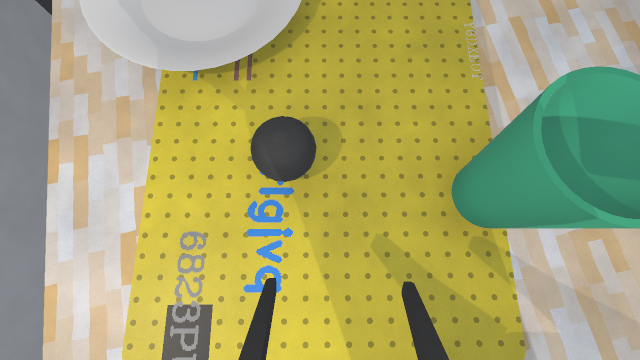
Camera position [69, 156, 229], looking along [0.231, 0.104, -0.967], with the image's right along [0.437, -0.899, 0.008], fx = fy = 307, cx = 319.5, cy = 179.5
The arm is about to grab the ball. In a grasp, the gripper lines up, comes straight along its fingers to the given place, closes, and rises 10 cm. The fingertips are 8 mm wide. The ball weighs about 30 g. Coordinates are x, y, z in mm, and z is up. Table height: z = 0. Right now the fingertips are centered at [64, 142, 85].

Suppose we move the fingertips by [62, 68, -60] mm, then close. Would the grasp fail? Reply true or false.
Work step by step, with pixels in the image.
Open fingertips: [244, 149] and [323, 151]
Their height above the table: 24 mm
Way in: clear.
The fingers overlap it by 21 mm from their tips.
Width at the pads: 45 mm
Once gripped, the pads press on it about 10° from head-on.
Weight: about 30 g
Center of mass: [283, 149]
The pads can hold that.
Answer: false

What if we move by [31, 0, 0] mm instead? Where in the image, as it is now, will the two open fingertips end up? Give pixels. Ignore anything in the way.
[307, 219] and [427, 222]

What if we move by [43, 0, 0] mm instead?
[318, 197] and [436, 200]

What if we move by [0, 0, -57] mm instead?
[288, 277] and [377, 279]

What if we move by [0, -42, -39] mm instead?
[353, 313] and [454, 316]
